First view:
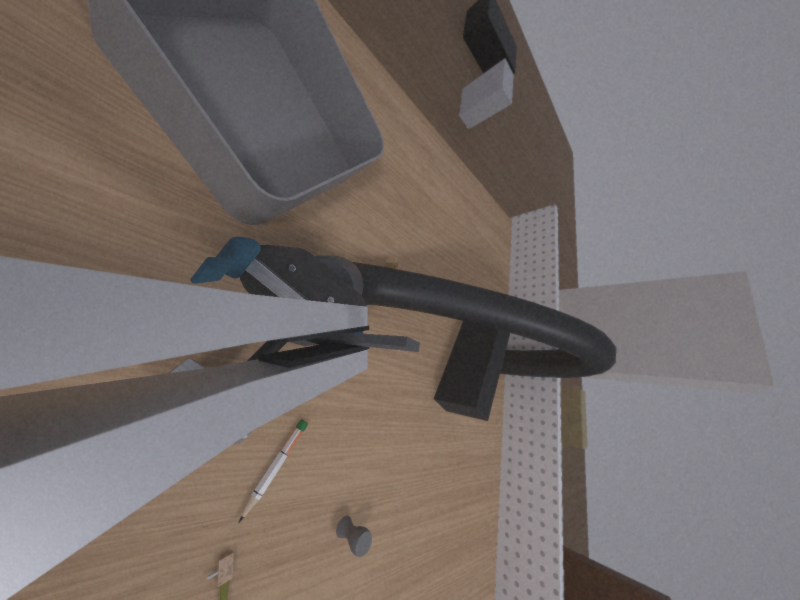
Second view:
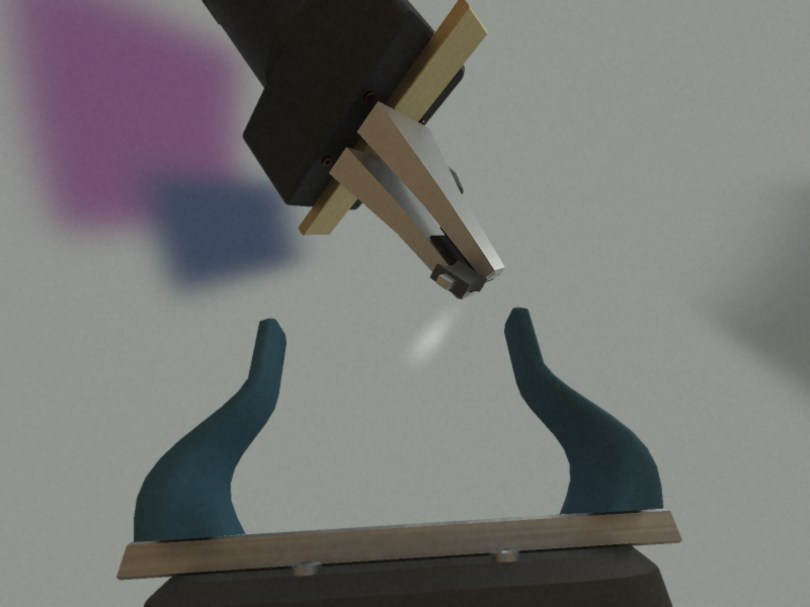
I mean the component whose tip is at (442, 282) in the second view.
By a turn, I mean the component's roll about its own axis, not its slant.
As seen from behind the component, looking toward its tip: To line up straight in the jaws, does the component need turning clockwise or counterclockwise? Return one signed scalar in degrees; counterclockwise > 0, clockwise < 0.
21

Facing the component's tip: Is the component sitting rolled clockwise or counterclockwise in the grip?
Counterclockwise

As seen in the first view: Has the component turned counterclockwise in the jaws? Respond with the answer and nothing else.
No

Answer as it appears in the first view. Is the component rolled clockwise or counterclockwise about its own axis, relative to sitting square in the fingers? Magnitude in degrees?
21° clockwise
